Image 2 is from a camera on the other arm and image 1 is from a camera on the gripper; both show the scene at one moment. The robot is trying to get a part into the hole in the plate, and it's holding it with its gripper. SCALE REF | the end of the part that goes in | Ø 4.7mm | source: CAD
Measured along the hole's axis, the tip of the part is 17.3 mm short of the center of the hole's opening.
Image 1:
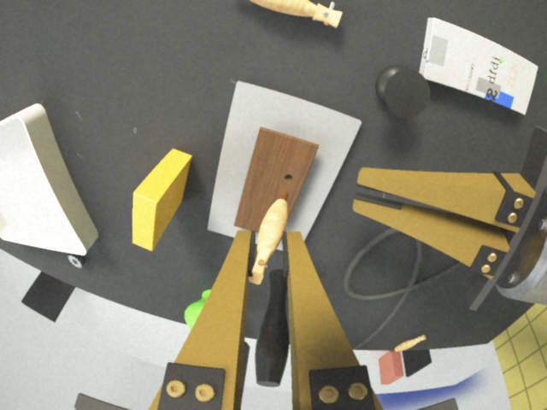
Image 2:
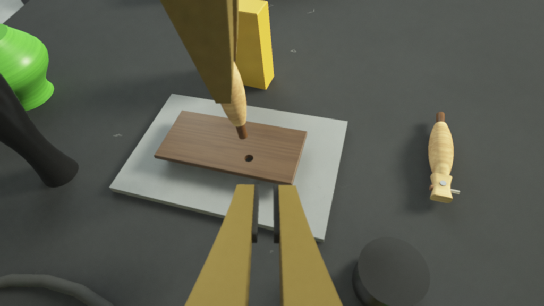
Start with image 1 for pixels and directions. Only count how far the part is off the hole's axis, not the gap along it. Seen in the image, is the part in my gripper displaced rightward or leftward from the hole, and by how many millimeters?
Leftward, 1.2 mm
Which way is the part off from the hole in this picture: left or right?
left
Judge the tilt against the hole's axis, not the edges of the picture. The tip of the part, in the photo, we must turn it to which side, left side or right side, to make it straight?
left
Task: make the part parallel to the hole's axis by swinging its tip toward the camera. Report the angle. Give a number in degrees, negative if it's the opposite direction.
-5.2
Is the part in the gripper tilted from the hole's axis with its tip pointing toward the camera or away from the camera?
toward
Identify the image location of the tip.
[285, 193]
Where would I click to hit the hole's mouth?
[288, 177]
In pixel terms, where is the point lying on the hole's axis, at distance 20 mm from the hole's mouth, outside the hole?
[286, 195]
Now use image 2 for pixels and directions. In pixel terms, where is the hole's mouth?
[248, 158]
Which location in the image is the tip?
[243, 136]
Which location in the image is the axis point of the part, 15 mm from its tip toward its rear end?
[236, 113]
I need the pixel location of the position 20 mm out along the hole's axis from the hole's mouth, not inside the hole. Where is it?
[243, 134]
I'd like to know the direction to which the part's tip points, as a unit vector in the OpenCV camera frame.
[0.15, 0.71, 0.69]
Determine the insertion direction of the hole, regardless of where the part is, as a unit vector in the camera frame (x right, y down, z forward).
[0.07, 0.60, 0.80]
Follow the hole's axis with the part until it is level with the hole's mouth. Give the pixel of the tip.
[247, 156]
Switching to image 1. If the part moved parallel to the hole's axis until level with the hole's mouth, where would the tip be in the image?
[286, 178]
